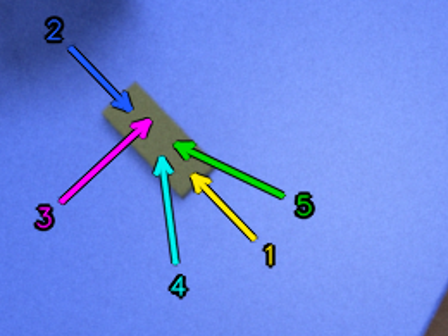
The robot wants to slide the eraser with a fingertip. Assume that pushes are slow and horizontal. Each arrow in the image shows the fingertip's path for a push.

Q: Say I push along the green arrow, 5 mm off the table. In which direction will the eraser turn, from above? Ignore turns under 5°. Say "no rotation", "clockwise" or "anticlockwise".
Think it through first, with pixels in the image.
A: The push goes from (281, 195) to (177, 145).
In the image, it goes mostly left.
The center of mass is at (159, 140).
The push's line passes through the center of mass.
Pushing left, through the center of mass, slides it with almost no turn.
Answer: no rotation
